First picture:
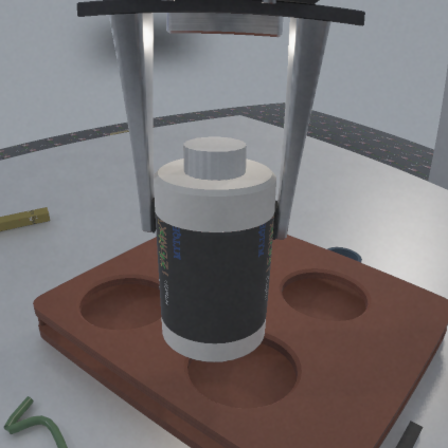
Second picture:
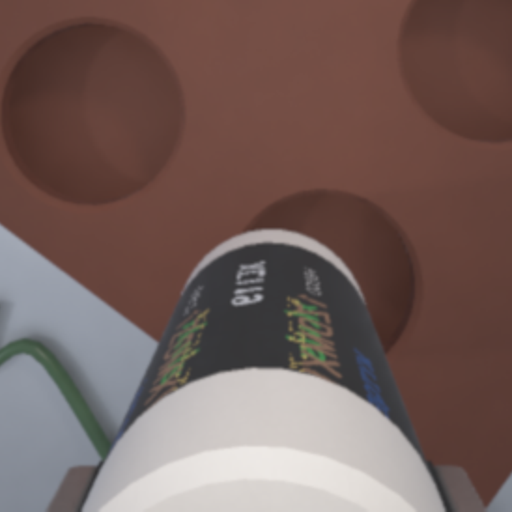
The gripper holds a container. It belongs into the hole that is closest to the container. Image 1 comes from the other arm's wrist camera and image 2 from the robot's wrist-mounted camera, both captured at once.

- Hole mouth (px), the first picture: (243, 364)
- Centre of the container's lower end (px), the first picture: (213, 331)
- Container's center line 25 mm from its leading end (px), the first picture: (214, 290)
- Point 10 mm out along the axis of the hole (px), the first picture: (244, 351)
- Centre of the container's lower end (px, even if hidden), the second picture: (271, 322)
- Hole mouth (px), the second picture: (323, 288)
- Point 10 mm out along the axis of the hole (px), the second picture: (327, 302)
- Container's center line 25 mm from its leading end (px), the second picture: (270, 375)
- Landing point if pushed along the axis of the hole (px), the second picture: (271, 287)
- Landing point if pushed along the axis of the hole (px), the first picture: (212, 363)

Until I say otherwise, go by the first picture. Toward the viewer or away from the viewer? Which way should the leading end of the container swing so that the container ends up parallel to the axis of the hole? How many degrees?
Away, 1 deg

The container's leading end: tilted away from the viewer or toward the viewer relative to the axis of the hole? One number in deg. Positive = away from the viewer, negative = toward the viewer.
-1

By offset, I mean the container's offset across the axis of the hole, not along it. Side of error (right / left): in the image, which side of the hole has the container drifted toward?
Left

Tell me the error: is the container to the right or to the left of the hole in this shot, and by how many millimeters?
To the left, 17 millimeters

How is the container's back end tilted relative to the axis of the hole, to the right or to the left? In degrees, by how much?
Left, 1 deg

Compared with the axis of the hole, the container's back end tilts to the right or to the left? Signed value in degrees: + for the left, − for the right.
1
